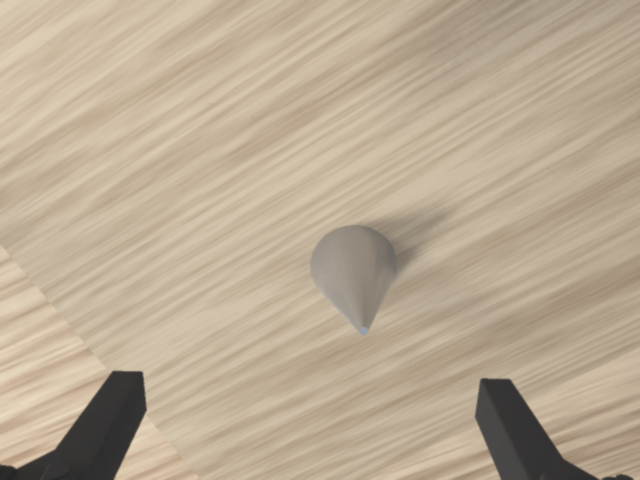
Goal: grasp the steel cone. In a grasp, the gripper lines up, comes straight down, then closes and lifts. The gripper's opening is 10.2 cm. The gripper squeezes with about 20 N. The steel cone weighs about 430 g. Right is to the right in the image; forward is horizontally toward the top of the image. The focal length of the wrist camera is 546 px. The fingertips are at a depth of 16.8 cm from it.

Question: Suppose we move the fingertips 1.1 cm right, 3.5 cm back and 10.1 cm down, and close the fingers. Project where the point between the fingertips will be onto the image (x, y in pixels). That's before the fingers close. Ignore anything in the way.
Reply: (337, 333)

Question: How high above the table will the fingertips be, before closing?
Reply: 5.0 cm

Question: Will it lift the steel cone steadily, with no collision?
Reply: No

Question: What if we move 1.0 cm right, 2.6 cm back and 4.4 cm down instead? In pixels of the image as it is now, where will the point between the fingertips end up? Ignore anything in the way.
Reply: (337, 384)

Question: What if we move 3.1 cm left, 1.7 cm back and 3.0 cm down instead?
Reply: (229, 386)

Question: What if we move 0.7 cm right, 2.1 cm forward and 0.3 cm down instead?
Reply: (335, 331)
